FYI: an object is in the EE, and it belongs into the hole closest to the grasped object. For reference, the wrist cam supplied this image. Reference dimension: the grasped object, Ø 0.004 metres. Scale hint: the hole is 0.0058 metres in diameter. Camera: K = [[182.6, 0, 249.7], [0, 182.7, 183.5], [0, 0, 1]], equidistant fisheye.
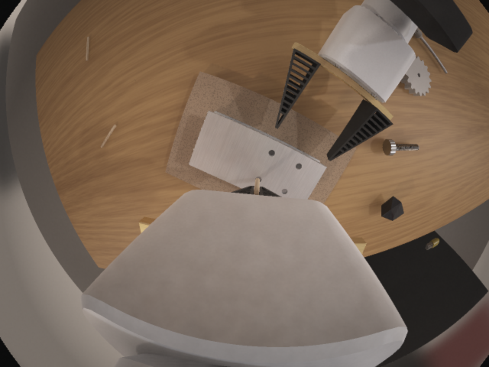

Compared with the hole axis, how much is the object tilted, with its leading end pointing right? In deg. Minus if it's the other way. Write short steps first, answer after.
Leading end at (257, 180)
30 mm back along its center line: (256, 193)
If it were straight, that would be at (256, 194)
The difference has a component of 0.1 px right
At about 1.33 px/mm, that's 0.1 / 1.33 = 0.1 mm
Its rear end leans asin(0.1 / 30) = 0° that way
Final answer: 0
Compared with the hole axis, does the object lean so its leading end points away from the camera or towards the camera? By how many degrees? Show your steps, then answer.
Leading end at (257, 180)
30 mm back along its center line: (256, 193)
If it were straight, that would be at (256, 194)
The difference has a component of 0.2 px towards the camera
At about 1.2 px/mm, that's 0.2 / 1.2 = 0.2 mm
Its rear end leans asin(0.2 / 30) = 0° that way
Final answer: 0 degrees
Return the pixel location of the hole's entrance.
(258, 179)
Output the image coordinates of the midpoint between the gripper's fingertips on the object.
(256, 192)
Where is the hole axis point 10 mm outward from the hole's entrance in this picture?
(258, 183)
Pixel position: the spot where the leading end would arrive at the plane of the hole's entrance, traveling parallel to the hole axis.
(257, 179)
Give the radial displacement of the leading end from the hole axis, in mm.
0.8 mm
